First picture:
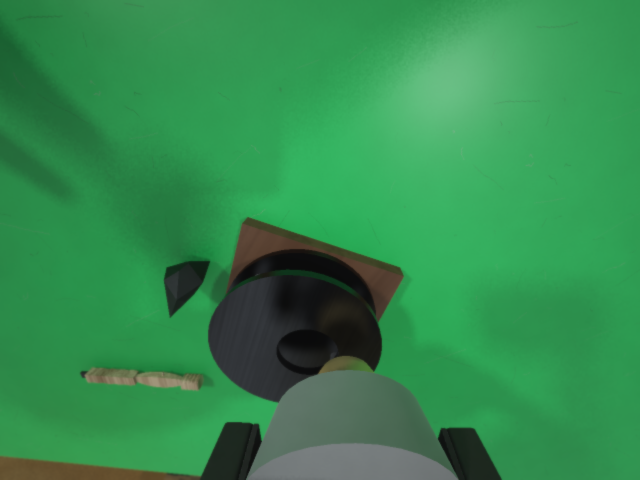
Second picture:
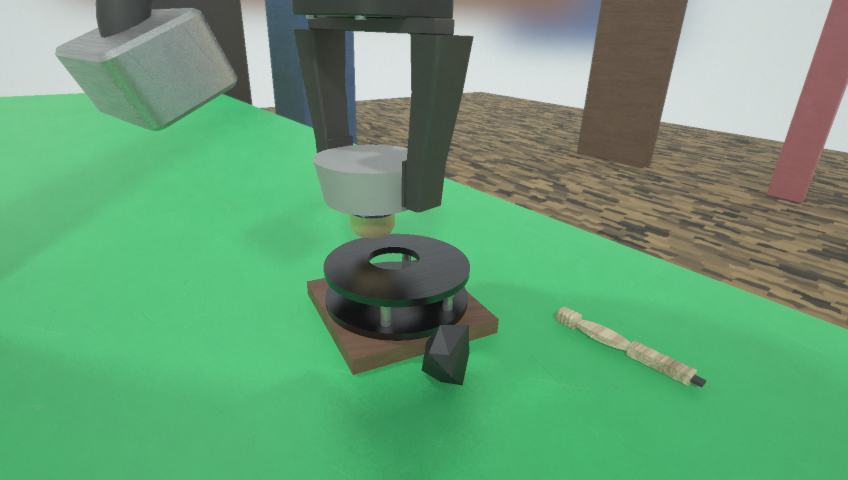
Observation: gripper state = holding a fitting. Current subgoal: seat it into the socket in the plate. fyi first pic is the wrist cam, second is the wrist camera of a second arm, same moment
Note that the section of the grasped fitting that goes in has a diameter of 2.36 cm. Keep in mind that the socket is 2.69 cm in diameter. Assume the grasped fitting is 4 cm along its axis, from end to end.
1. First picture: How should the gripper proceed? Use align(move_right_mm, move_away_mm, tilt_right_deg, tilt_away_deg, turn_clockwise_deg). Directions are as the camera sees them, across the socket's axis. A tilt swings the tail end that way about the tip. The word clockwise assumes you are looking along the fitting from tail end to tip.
align(-16.3, 0.6, 0, 0, 0)
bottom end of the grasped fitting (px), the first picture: [346, 374]
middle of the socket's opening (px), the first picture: [307, 353]
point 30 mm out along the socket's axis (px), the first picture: [298, 427]
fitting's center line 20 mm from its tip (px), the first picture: [348, 427]
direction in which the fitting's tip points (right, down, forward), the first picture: [0.02, -0.41, 0.91]
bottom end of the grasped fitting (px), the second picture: [372, 230]
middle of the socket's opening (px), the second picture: [394, 257]
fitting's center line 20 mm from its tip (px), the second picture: [372, 195]
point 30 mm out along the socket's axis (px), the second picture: [394, 203]
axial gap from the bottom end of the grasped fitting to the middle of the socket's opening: 10 mm
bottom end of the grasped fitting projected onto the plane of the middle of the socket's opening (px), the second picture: [373, 248]
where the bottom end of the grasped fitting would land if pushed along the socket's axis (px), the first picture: [345, 353]
